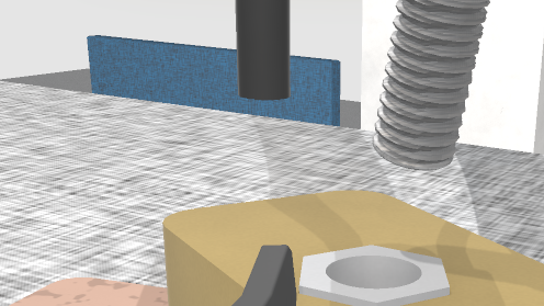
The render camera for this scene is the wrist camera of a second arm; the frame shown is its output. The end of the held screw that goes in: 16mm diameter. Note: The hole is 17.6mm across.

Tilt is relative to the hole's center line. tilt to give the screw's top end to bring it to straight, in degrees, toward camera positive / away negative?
-13.8°
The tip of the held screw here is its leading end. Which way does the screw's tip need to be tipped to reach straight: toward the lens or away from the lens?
Toward the lens, by 13.8°.
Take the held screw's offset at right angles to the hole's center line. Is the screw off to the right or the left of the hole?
It's off to the right.
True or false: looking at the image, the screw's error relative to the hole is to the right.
True
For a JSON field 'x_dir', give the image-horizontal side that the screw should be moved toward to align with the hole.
left
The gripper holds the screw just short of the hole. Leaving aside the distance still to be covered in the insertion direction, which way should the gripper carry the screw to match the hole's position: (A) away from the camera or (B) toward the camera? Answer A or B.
B
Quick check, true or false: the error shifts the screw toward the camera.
False
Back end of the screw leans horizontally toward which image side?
Right
